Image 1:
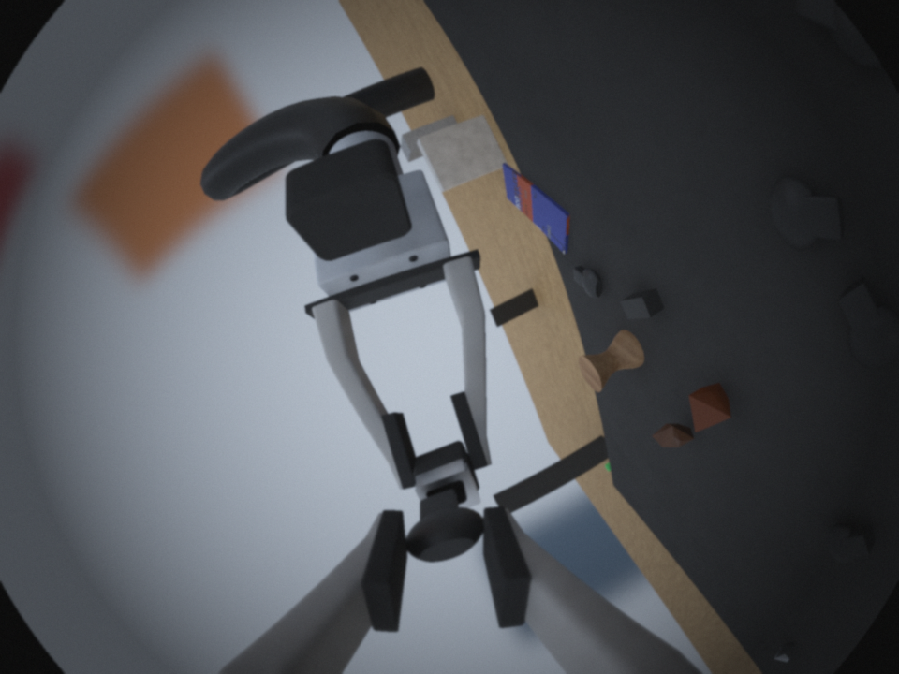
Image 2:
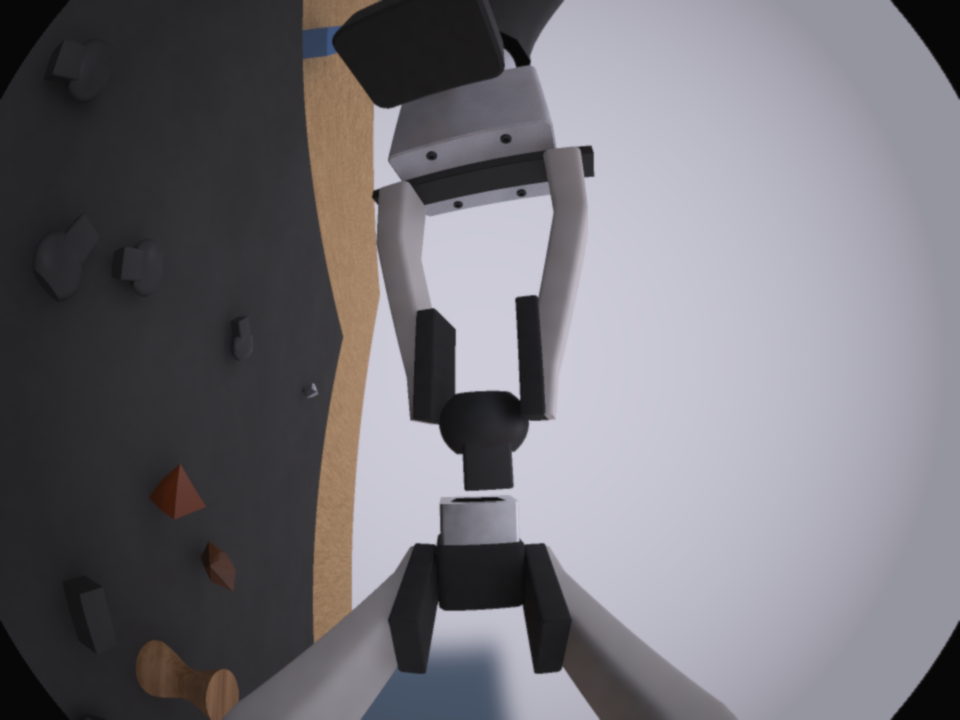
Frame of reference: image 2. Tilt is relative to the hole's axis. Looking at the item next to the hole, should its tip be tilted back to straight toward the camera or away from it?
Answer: Its tip should be tilted back away from the camera.

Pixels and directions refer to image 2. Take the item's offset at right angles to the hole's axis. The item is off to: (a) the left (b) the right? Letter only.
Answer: b
